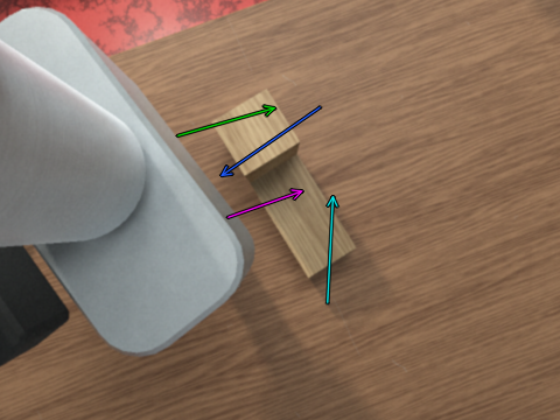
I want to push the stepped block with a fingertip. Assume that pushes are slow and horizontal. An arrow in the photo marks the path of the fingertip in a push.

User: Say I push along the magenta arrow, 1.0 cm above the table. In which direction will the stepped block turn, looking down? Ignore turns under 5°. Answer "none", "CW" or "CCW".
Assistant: CCW
